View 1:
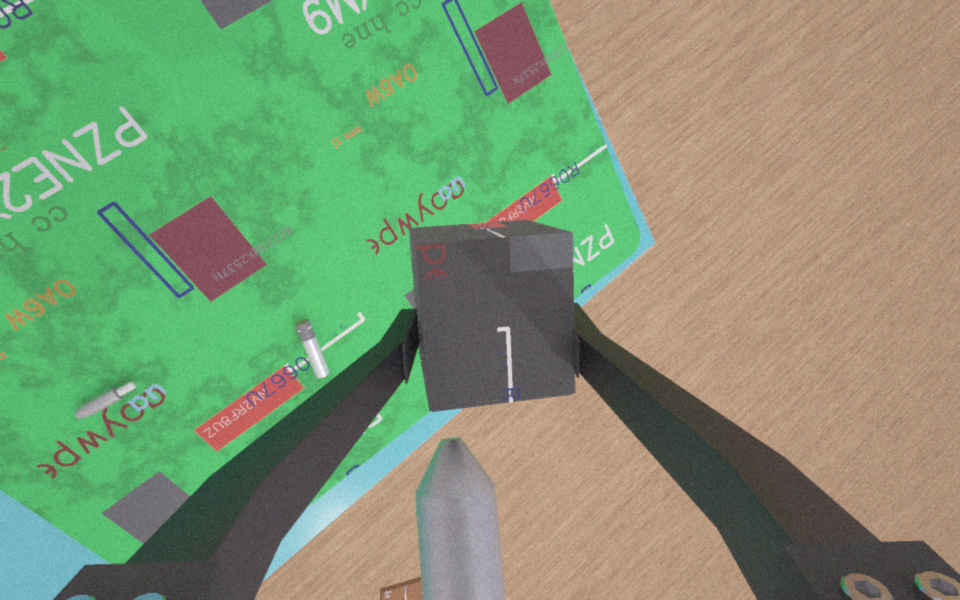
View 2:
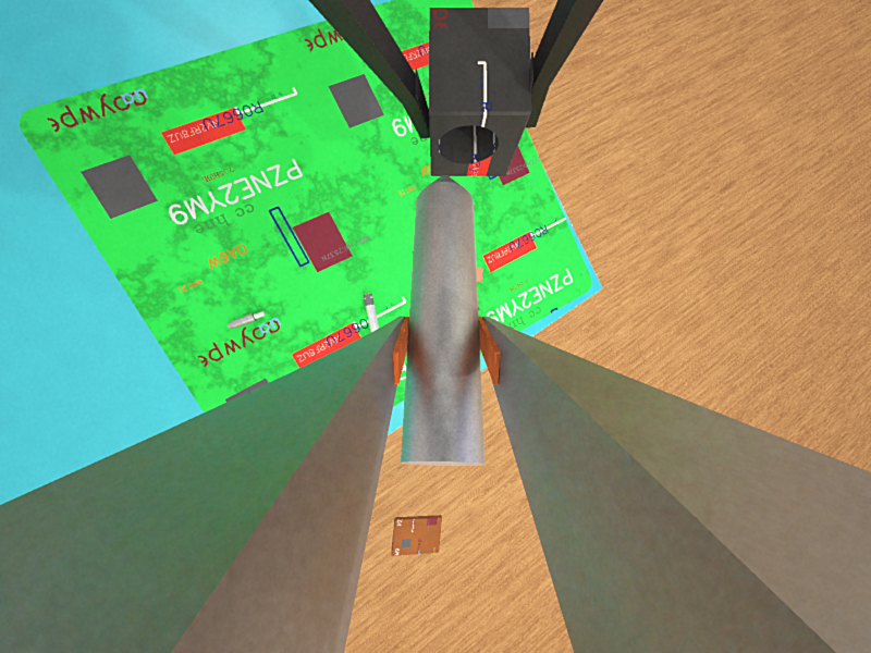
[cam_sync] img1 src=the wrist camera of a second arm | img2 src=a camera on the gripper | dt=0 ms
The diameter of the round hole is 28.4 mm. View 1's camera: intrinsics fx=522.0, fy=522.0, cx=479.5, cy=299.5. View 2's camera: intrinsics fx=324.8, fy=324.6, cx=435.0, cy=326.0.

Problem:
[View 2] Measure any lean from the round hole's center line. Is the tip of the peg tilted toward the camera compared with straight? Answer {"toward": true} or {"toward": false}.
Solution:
{"toward": false}
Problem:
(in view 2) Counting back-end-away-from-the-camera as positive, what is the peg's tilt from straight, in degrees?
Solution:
-21 degrees
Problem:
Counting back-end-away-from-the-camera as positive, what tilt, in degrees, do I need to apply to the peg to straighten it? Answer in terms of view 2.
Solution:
21 degrees
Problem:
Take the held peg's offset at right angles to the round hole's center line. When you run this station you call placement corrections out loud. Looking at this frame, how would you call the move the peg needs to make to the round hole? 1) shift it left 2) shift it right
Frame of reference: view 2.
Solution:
2
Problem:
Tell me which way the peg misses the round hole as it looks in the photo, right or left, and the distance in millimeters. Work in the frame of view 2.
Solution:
Left, 10.8 millimeters
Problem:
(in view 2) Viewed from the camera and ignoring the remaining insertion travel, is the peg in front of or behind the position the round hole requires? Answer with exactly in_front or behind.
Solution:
in_front
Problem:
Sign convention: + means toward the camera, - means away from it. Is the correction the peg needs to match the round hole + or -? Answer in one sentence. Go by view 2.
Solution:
The correction is -.
